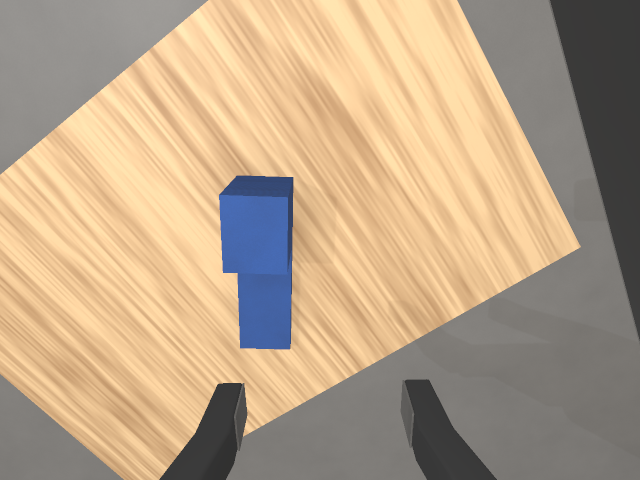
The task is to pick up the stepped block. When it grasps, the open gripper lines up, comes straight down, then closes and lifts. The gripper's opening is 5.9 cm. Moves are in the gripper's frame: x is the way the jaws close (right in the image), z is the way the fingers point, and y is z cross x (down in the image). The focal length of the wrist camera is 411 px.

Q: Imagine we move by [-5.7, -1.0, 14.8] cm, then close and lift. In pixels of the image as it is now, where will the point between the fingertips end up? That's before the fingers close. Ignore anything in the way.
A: [240, 240]

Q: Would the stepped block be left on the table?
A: Yes

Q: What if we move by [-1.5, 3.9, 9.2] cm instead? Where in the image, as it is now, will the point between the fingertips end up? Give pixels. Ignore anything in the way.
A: [298, 343]

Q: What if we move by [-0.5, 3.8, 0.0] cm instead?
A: [313, 471]

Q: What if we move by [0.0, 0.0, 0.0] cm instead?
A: [323, 397]

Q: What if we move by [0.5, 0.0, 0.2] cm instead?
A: [335, 393]

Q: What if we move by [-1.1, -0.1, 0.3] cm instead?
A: [295, 391]

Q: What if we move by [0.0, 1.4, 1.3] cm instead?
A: [323, 402]

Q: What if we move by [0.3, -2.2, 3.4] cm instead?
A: [329, 303]

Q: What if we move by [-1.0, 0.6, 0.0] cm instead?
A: [298, 411]
